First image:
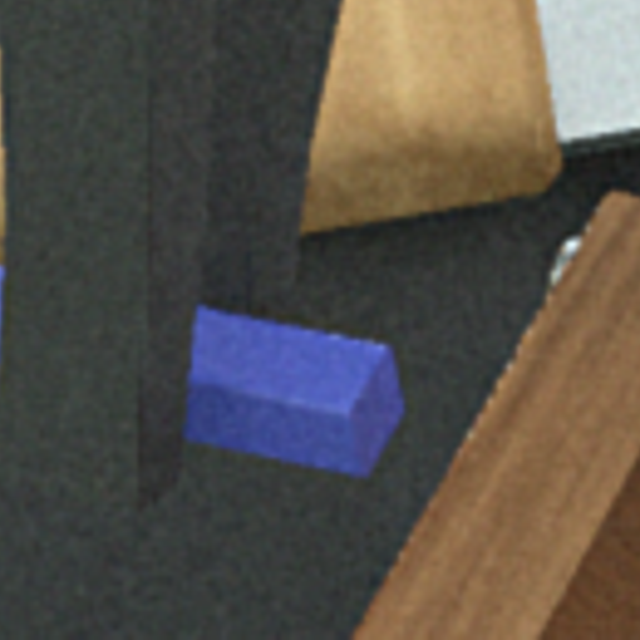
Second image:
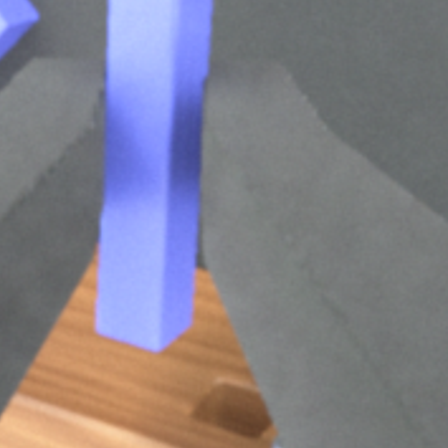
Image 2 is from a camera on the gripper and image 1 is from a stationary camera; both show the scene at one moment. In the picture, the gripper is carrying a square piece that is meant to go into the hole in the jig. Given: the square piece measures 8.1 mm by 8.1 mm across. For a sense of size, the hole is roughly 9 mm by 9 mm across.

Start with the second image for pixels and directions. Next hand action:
Move the square piece 11 mm to the right and 2 mm further from the camera. Then push it straight in.
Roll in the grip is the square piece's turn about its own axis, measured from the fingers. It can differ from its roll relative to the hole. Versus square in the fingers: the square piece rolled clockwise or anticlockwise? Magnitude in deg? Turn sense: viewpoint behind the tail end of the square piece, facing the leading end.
Clockwise, 29°
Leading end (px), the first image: [376, 411]
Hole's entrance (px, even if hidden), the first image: [545, 414]
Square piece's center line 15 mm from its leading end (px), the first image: [216, 378]
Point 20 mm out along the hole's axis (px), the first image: [330, 366]
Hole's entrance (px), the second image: [238, 405]
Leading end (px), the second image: [144, 326]
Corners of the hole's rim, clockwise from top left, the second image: [219, 376], [288, 397], [258, 438], [186, 414]
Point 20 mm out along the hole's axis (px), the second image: [246, 246]
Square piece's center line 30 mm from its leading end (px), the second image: [158, 63]
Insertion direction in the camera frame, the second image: [-0.03, 0.97, 0.25]
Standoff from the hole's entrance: 11 mm
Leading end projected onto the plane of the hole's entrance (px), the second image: [142, 410]
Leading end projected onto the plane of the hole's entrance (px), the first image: [493, 438]
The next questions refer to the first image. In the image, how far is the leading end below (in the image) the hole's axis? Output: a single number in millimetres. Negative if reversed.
3
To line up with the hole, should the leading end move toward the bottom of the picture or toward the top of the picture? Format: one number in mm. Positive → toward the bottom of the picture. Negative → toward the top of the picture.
-3
